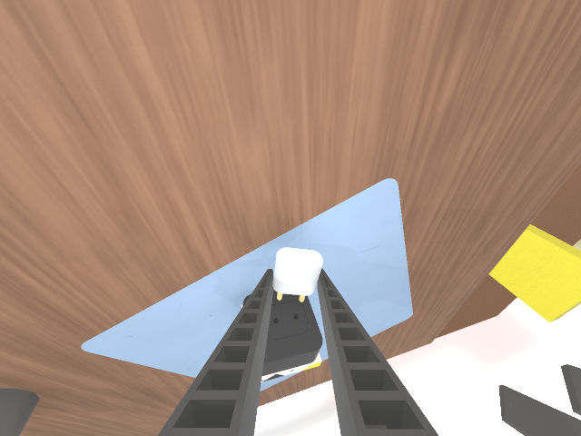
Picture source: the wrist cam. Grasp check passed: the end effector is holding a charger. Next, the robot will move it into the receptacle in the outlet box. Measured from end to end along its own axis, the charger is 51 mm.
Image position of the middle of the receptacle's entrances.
(286, 318)
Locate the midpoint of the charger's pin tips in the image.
(290, 299)
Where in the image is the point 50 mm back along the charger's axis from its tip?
(299, 258)
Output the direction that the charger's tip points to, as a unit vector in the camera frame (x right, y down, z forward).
[-0.14, 0.82, 0.55]
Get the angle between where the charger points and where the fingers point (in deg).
72 degrees
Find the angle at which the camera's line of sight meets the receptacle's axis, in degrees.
29 degrees
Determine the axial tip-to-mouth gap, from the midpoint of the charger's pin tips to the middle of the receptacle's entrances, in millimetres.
23.1 mm
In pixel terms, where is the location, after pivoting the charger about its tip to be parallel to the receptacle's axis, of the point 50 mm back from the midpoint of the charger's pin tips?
(298, 258)
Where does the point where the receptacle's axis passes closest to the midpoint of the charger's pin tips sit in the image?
(289, 303)
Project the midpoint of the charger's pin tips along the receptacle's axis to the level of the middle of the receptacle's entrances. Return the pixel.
(287, 313)
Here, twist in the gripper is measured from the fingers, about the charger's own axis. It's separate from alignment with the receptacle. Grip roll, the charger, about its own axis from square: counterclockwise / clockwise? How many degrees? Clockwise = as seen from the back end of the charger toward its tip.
0 degrees
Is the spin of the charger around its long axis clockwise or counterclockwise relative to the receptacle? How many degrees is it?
clockwise, 15 degrees
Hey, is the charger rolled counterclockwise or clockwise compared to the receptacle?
clockwise
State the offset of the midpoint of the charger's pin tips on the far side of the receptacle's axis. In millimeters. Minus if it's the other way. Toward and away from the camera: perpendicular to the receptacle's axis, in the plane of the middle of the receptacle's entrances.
4.5
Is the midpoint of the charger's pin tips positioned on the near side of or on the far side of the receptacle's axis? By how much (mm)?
far side, 4.5 mm
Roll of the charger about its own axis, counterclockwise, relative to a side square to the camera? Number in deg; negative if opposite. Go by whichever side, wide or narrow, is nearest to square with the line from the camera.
11
